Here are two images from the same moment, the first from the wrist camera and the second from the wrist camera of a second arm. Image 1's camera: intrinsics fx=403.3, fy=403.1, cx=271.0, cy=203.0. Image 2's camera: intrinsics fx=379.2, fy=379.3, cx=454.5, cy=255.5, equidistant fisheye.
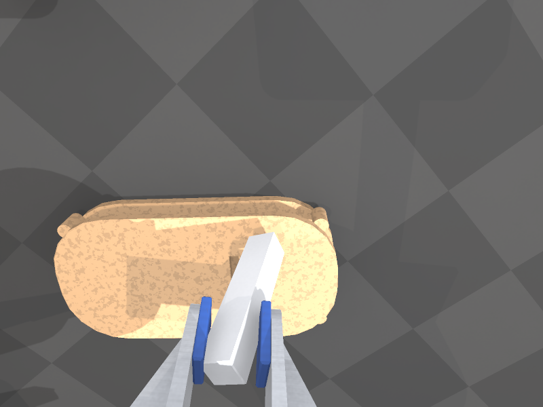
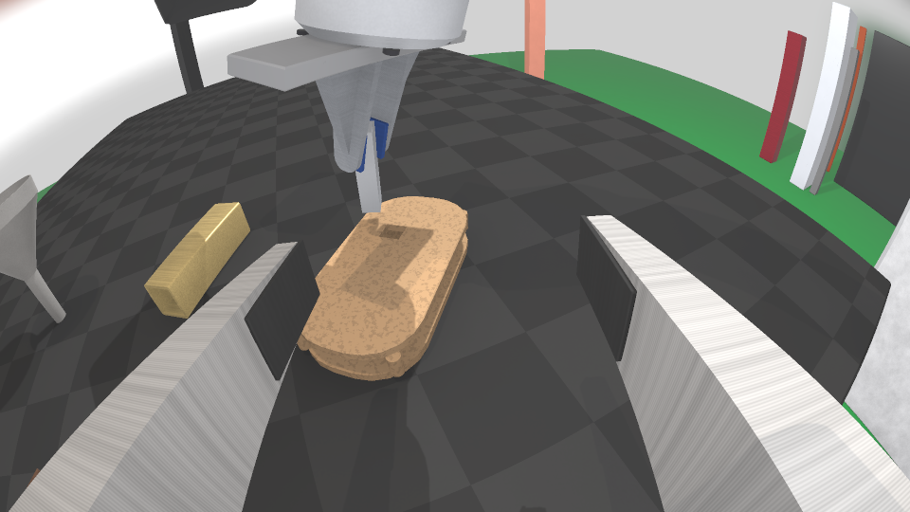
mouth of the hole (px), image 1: (244, 268)
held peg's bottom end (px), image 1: (267, 244)
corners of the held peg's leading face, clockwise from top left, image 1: (249, 235), (274, 231), (284, 252), (260, 256)
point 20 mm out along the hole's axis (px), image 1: (238, 309)
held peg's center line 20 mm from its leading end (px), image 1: (249, 294)
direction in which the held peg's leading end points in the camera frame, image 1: [0.22, -0.57, 0.79]
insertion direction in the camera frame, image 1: [0.02, -0.42, 0.91]
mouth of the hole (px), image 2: (392, 231)
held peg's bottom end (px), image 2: (372, 206)
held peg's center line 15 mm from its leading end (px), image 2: (368, 181)
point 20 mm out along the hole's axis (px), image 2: (385, 190)
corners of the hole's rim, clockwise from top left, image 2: (387, 224), (406, 226), (398, 239), (378, 236)
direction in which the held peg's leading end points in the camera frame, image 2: [-0.06, 0.60, 0.80]
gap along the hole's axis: 6.3 mm
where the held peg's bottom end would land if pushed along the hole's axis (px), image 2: (374, 217)
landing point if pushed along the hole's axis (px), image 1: (267, 233)
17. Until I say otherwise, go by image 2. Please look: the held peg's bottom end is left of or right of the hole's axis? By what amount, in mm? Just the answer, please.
6.8 mm left
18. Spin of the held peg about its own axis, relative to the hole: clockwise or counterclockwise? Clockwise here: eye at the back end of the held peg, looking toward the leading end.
counterclockwise
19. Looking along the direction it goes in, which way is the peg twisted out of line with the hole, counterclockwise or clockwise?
It's twisted 20° counterclockwise out of line.
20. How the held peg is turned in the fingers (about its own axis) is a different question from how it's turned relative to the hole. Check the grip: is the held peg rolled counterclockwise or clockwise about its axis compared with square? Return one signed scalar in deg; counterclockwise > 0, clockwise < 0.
29
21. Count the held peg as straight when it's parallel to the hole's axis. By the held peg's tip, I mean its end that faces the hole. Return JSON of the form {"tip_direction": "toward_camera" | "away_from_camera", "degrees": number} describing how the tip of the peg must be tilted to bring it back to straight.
{"tip_direction": "toward_camera", "degrees": 15}
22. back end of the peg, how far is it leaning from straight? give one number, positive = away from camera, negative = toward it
-15°
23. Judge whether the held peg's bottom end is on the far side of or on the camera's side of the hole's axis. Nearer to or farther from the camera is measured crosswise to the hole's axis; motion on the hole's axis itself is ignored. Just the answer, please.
far side
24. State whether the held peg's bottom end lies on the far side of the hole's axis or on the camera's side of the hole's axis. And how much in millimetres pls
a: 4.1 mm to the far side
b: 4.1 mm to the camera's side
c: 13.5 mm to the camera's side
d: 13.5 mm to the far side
d
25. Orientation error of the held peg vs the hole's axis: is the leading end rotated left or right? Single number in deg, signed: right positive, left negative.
-3
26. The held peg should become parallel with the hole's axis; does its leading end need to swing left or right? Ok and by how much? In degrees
3° right
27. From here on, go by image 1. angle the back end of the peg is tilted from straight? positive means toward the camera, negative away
-12°
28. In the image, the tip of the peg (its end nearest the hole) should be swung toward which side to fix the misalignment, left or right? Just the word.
left
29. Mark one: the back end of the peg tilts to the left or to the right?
left
